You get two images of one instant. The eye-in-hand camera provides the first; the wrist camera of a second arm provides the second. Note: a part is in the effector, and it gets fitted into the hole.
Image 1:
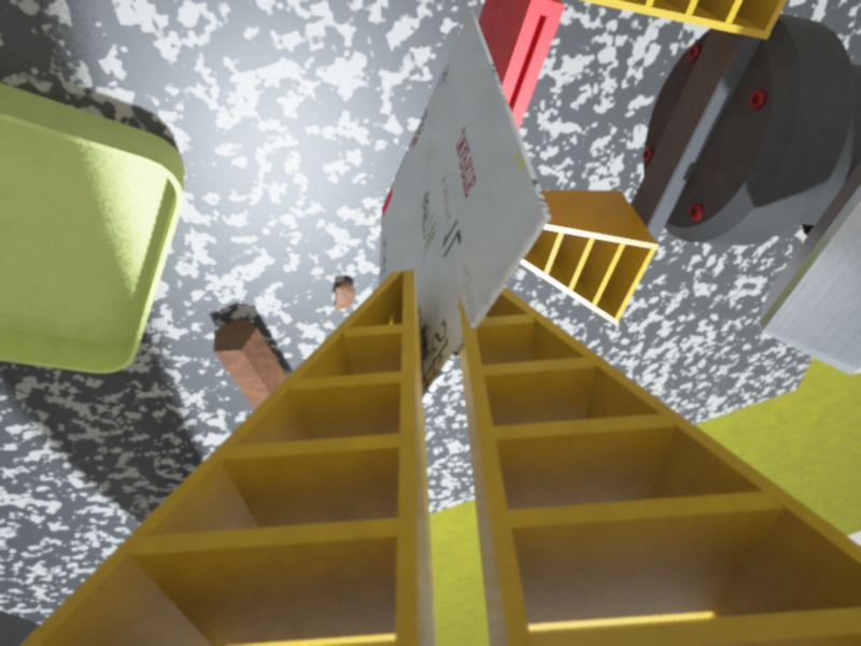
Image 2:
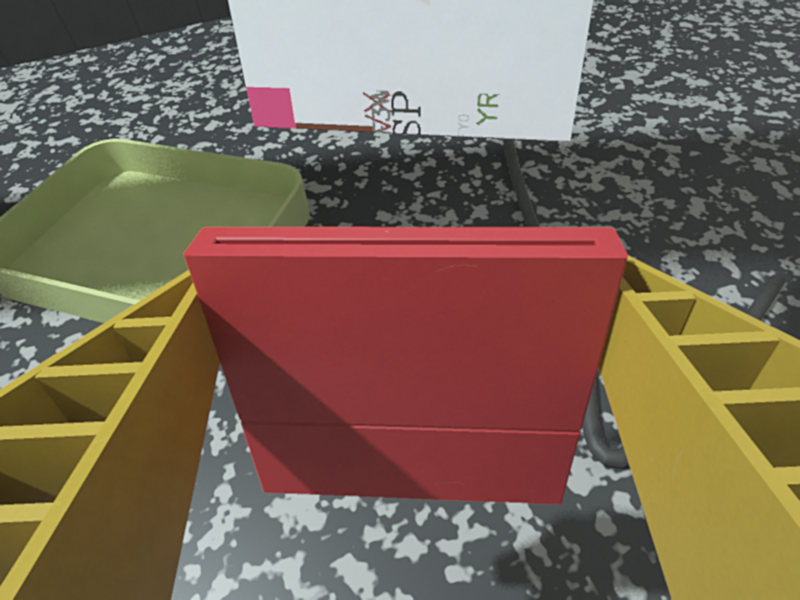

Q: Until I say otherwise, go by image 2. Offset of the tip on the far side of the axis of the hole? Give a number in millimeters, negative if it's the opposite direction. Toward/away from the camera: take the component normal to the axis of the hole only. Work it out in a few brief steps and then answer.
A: Image 2: tip at (403,133), hole at (400,241)
Image 1: tip at (422,120), hole at (504,125)
Let g be the gap along the axis, d the offset away from image 2's camera, and s the offset to the right in image 2
s ≈ 1.0 mm
In image 2 it looks 18.0 mm out along the axis: 0.86 g + 0.51 d = 18.0
In image 1 it looks -18.3 mm across the axis (right is positive): -0.84 d + 0.54 s = -18.3
Solving: g = 7.6 mm, d = 22.4 mm
=> 22.4
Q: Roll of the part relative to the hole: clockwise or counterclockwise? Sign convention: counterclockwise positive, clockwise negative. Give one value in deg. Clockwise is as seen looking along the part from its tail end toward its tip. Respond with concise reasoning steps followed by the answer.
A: Across its tip, its midline runs from (262,126) to (560,140)
Matched to the hole, that would run from (254,135) to (558,131)
So it's rolled about 9° clockwise
=> -9
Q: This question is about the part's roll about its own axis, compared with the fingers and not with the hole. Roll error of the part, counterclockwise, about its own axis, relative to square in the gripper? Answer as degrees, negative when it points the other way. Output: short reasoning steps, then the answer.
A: Across its tip, its midline runs from (262,126) to (560,140)
Square in the fingers, that would run from (247,153) to (542,115)
So it's rolled about 28° clockwise
=> -28
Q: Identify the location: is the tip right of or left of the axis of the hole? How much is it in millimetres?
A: right, 1.0 mm
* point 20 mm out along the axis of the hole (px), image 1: (515,160)
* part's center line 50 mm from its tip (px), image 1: (430,230)
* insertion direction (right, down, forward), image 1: [-0.04, -0.67, 0.74]
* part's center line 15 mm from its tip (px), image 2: (399,35)
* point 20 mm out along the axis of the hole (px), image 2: (394,97)
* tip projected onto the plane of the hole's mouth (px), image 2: (404,175)
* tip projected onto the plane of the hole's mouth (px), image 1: (421,108)
